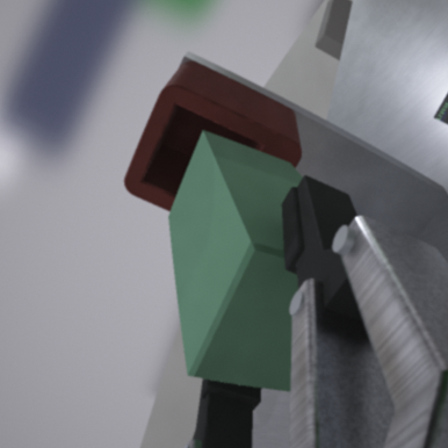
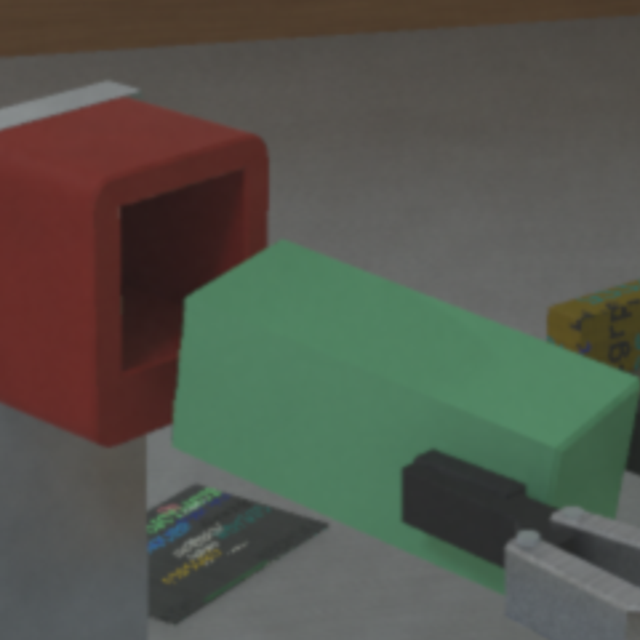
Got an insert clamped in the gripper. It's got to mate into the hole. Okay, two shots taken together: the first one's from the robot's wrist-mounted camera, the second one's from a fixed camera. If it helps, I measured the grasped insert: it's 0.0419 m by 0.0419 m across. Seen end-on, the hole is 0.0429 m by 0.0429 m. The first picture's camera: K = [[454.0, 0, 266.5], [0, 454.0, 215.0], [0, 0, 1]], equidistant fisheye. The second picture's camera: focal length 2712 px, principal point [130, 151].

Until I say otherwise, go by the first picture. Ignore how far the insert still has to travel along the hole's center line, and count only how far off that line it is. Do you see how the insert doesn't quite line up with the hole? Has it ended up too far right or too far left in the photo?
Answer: It's ended up too far right.

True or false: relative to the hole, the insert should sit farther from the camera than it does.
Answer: False

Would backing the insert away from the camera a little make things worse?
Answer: Yes

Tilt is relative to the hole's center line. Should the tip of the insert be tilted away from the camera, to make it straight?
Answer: No

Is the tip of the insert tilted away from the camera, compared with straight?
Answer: Yes

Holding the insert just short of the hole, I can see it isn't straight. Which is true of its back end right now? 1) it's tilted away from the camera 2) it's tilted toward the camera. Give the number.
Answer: 2

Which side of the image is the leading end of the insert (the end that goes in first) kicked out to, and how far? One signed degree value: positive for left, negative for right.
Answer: 11.6°

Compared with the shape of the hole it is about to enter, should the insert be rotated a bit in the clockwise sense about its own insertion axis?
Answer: Yes

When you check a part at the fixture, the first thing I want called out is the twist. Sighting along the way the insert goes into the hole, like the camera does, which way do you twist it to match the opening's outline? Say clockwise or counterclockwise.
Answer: clockwise
